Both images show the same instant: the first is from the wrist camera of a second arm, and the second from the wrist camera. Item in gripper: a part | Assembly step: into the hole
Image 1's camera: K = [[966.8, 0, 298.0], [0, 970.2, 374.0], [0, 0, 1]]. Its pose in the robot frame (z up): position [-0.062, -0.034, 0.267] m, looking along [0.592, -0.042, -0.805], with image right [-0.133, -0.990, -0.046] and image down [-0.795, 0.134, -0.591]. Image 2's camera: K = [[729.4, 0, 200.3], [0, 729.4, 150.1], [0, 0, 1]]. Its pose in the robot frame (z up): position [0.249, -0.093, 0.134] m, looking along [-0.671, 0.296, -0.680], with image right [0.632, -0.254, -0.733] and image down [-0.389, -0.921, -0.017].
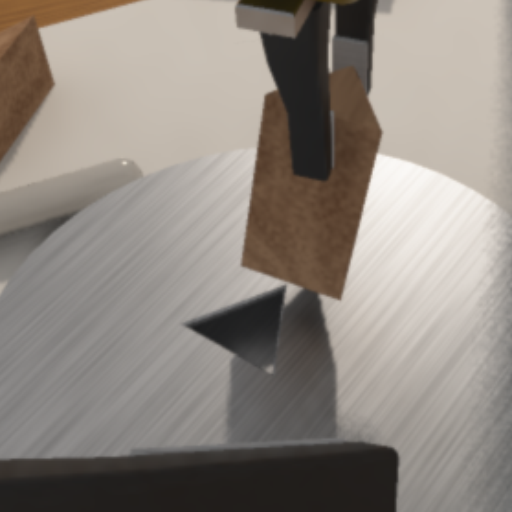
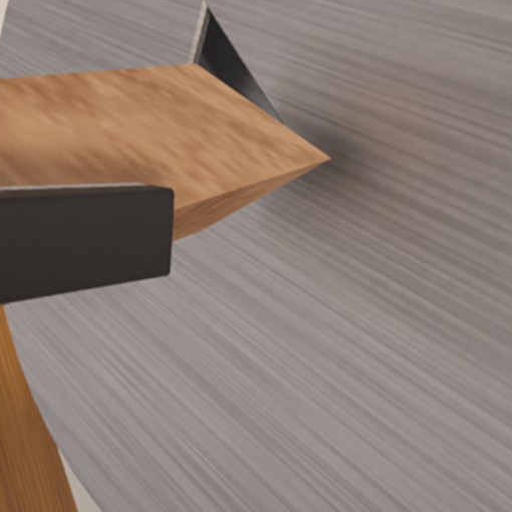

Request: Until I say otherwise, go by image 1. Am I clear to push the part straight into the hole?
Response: No. Tilt the part's rear end 12° left and 6° to the near side, pivoting on its tip. Turn it 16° clockwise, as seen from its rear end. Move the part 20 mm left and 14 mm to the near side. Then push it straight in.
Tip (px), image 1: (299, 267)
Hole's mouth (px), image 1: (247, 327)
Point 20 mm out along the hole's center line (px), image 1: (241, 287)
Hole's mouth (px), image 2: (213, 93)
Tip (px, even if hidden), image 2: (242, 150)
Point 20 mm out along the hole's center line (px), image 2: (145, 86)
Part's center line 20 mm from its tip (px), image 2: (180, 166)
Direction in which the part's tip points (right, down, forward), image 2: [0.60, -0.14, 0.79]
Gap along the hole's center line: 11 mm
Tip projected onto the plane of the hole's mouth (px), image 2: (278, 151)
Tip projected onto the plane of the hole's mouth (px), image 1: (301, 289)
